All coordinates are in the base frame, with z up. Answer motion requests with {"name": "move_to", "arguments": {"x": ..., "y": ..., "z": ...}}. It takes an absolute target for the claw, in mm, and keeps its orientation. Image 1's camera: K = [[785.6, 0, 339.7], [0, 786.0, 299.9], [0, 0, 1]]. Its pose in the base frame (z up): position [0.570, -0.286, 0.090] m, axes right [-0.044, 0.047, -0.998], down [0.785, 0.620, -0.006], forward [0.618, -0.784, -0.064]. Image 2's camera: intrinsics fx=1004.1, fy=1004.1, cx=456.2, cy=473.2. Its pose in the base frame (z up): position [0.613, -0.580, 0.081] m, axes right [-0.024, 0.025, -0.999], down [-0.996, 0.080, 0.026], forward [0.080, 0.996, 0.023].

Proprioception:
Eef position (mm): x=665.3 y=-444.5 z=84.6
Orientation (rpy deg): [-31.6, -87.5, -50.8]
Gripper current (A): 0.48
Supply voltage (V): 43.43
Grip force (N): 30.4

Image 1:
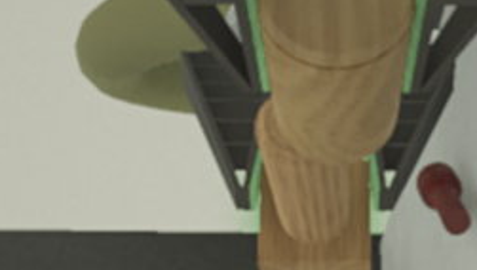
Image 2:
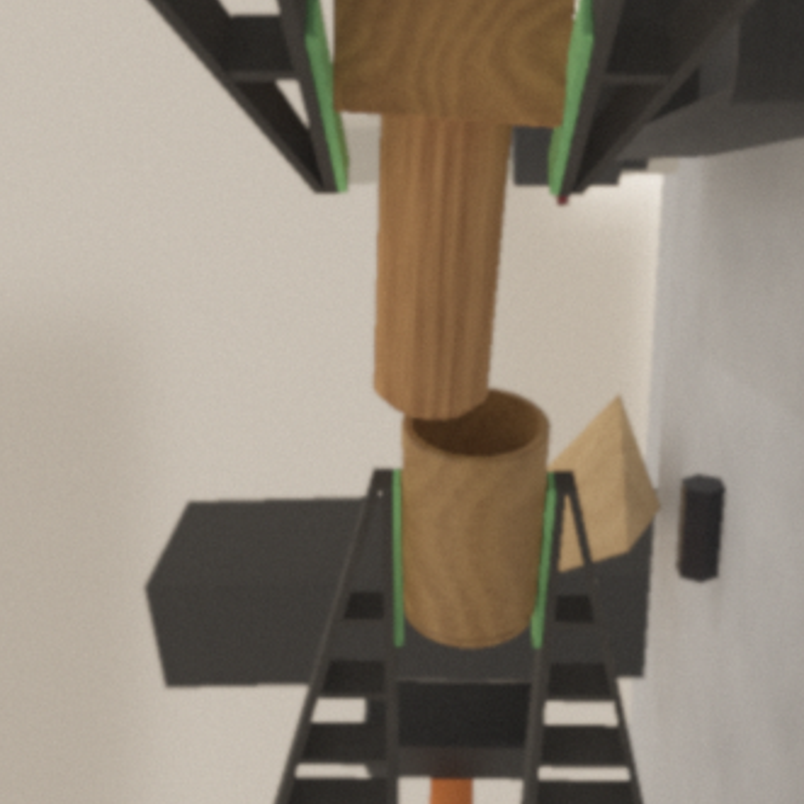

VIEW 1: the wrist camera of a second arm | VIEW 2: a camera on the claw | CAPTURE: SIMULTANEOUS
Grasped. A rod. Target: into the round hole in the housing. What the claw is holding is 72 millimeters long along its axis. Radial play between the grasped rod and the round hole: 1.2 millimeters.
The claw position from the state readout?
x=665.3 y=-444.5 z=84.6

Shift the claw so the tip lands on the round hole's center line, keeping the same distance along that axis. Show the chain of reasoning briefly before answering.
Now at x=665.3 y=-444.5 z=84.6
Move by x=-1.0 y=-0.6 z=-7.2
x: 665.3 - 1.0 = 664.3
y: -444.5 - 0.6 = -445.1
z: 84.6 - 7.2 = 77.4
So: {"name": "move_to", "arguments": {"x": 664.3, "y": -445.1, "z": 77.4}}

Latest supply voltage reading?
43.43 V
